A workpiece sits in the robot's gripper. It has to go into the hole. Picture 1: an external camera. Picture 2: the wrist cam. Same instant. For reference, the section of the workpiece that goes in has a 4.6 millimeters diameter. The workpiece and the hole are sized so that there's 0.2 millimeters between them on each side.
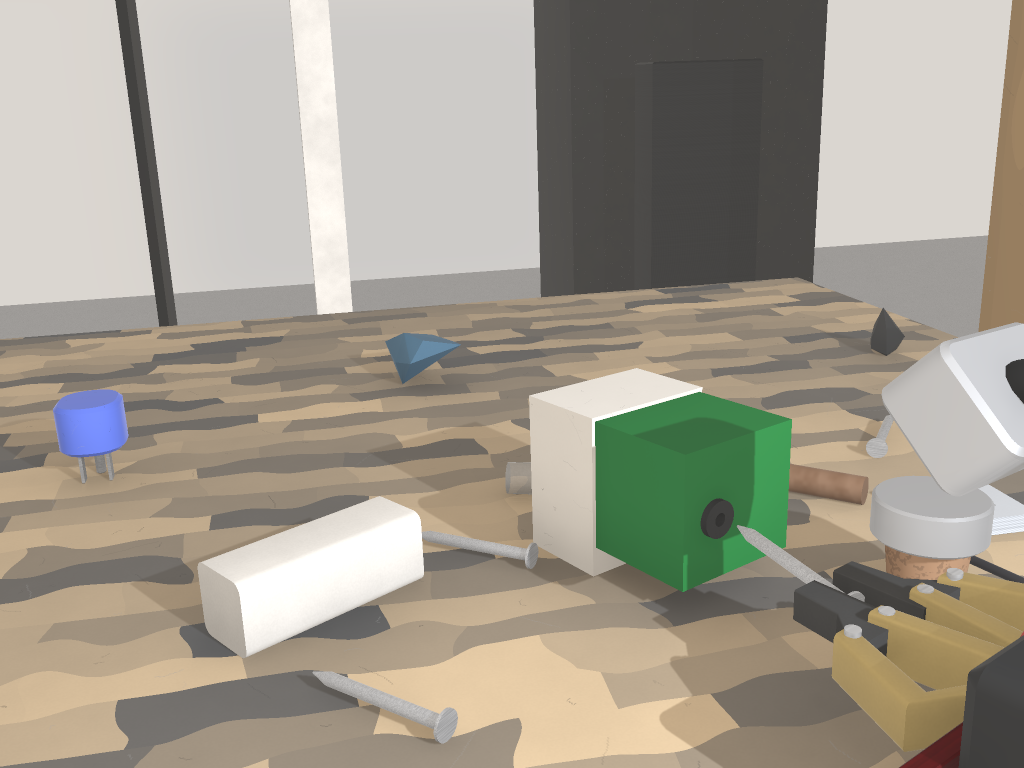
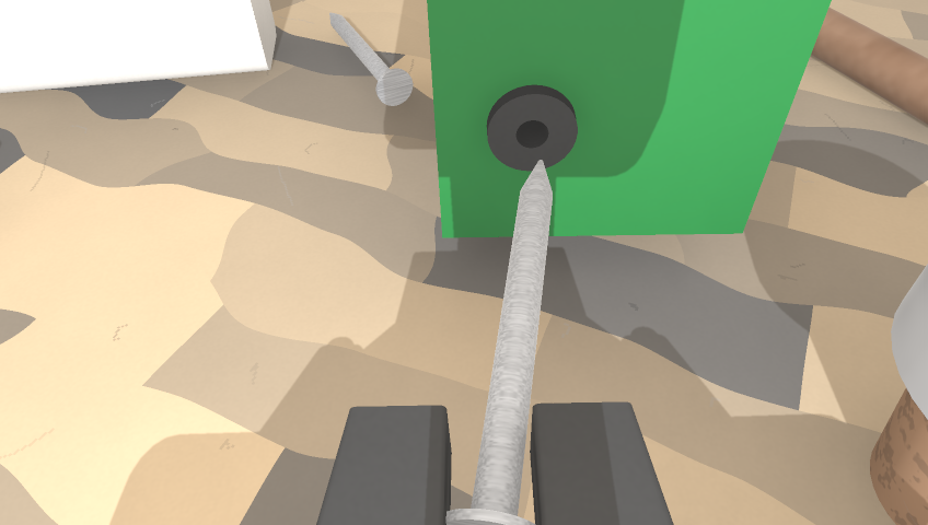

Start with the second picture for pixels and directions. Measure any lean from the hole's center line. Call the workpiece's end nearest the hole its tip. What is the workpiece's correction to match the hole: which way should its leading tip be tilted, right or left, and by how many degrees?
Left, 10 degrees
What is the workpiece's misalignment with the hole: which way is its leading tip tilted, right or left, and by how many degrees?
Right, 10 degrees
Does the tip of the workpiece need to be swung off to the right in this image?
No.
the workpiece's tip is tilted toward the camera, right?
yes
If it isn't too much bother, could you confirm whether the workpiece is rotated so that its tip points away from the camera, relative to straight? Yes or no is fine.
No
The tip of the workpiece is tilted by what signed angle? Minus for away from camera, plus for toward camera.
+5°
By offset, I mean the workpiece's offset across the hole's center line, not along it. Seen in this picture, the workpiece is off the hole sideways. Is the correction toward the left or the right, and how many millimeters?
Toward the left, 0.7 mm
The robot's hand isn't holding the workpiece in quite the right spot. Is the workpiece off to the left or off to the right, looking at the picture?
It's off to the right.
